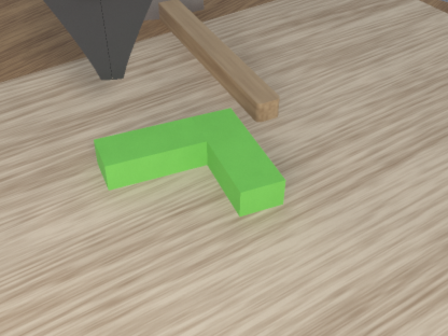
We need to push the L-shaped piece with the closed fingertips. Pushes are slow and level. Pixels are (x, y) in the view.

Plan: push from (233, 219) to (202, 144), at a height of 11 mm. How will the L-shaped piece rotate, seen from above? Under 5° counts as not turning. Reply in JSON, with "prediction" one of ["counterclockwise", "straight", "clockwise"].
{"prediction": "counterclockwise"}
